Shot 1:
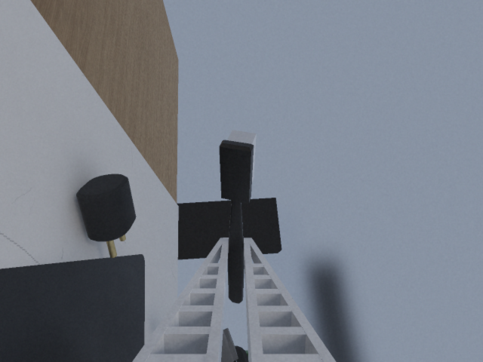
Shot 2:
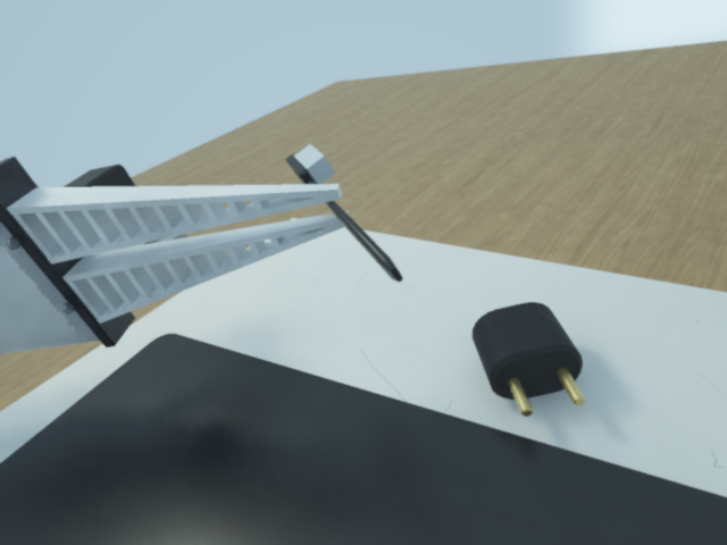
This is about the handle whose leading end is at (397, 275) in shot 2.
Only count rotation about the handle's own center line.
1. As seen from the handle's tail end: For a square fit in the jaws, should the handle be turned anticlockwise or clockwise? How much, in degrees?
14° anticlockwise

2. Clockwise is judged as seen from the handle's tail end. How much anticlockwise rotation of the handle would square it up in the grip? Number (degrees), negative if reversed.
14

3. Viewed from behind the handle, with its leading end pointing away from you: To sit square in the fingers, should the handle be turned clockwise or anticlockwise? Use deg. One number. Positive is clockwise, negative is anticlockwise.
-14
